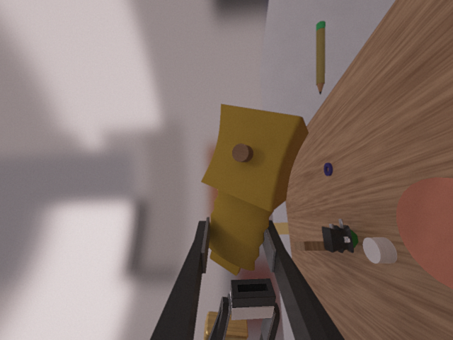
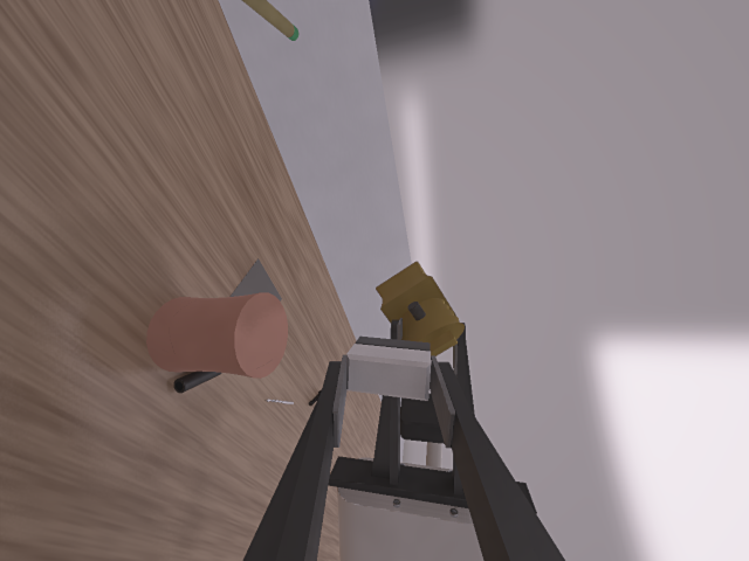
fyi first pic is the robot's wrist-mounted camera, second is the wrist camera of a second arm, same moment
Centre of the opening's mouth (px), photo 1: (252, 287)
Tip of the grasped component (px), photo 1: (223, 265)
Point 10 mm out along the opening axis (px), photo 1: (253, 277)
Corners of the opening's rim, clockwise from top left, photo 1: (237, 284), (266, 283), (268, 290), (238, 292)
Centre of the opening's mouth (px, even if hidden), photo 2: (393, 354)
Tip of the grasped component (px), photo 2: (440, 350)
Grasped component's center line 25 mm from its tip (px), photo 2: (427, 328)
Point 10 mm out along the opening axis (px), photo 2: (395, 347)
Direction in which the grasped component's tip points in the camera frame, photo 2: [0.08, 0.30, -0.95]
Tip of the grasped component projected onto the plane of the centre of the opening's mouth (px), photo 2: (443, 373)
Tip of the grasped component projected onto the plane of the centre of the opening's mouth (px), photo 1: (222, 297)
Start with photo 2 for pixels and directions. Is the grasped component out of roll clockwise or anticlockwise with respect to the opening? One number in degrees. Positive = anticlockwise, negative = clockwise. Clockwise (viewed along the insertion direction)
-35.5
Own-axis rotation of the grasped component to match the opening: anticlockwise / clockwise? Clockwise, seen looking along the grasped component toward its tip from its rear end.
Anticlockwise
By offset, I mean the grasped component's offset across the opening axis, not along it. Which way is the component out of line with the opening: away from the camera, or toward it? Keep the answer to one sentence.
It is out of line away from the camera.
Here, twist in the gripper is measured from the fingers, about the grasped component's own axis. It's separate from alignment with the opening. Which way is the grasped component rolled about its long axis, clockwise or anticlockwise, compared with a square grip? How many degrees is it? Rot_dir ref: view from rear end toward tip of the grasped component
30.6° clockwise
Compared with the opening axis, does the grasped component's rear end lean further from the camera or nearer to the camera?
Nearer
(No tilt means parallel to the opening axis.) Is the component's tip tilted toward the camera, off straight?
No.
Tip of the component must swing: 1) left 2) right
1
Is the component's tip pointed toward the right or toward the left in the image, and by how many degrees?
Toward the right, 14.2°
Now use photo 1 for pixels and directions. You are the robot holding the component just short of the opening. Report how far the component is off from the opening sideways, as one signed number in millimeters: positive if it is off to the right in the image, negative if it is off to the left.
-19.9 mm
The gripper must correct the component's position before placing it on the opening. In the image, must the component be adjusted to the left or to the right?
To the right
